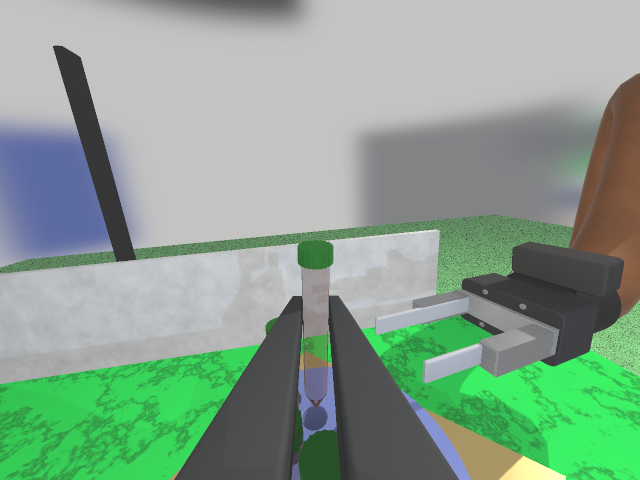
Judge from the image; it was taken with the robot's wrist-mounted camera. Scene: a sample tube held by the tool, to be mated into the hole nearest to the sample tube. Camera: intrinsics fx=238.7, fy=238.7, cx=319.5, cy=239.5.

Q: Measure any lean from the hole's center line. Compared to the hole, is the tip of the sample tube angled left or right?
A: Left.

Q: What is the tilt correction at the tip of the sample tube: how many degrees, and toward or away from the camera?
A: 4° toward the camera

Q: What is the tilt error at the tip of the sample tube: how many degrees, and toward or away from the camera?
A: 4° away from the camera

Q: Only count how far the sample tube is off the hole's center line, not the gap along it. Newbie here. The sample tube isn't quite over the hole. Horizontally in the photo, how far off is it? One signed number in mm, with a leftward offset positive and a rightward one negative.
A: -1.9 mm

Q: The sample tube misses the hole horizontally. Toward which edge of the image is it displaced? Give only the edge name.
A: right

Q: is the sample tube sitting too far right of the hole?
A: yes

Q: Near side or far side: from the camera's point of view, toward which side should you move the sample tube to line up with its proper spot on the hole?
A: Near side

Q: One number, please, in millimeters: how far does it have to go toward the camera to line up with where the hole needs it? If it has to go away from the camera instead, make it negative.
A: +1.7 mm
